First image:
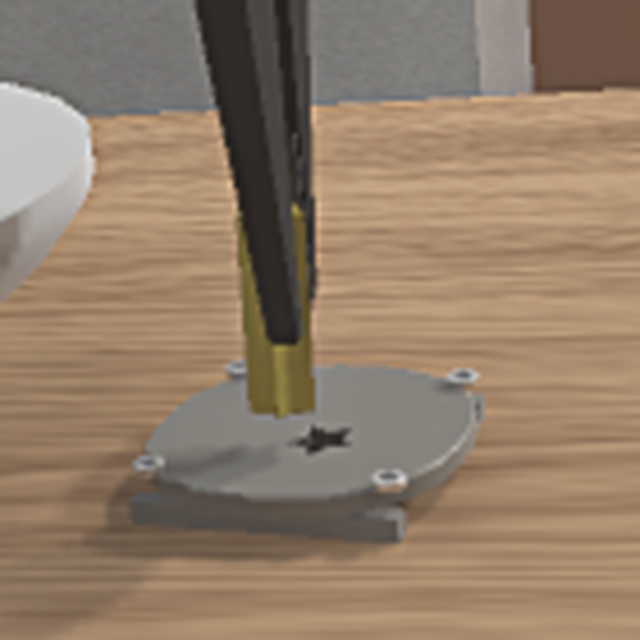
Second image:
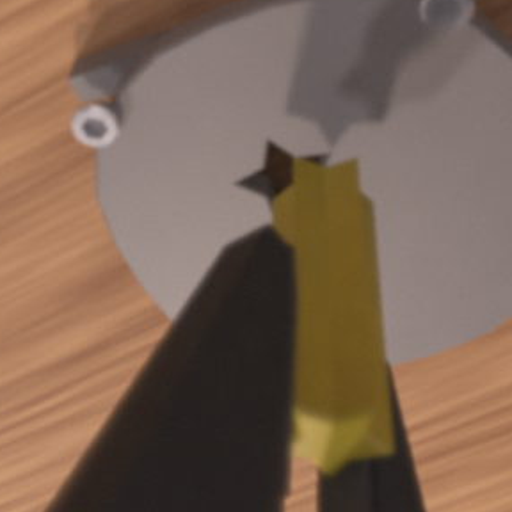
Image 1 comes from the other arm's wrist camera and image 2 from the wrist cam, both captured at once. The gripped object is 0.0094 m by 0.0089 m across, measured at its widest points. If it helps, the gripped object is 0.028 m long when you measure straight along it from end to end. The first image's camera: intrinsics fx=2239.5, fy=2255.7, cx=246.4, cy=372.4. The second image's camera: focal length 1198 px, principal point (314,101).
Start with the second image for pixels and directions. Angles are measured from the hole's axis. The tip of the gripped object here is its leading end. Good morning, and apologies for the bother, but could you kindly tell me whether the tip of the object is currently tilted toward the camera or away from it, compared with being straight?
Toward

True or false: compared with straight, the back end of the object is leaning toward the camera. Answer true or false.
false

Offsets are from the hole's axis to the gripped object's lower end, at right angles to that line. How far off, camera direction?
3.2 mm too close to the camera.

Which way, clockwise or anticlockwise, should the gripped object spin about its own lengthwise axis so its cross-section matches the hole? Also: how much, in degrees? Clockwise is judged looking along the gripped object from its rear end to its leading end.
clockwise, 12°

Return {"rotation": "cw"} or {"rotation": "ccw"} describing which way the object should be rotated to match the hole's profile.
{"rotation": "cw"}

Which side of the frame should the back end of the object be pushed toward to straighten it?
Left

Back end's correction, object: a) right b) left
b

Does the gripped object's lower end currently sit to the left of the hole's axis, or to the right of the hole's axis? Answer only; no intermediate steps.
right

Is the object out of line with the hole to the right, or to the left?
right
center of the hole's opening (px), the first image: (321,439)
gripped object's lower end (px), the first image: (284,410)
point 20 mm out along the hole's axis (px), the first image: (306,303)
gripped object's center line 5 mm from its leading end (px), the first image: (282,375)
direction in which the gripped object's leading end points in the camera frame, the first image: [0.07, 0.96, 0.27]
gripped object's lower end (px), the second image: (323,186)
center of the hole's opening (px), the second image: (288,181)
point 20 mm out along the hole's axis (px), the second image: (279,325)
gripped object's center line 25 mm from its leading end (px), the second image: (331,410)
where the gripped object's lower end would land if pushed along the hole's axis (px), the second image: (324,155)
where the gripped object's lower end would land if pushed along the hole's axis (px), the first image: (287,442)
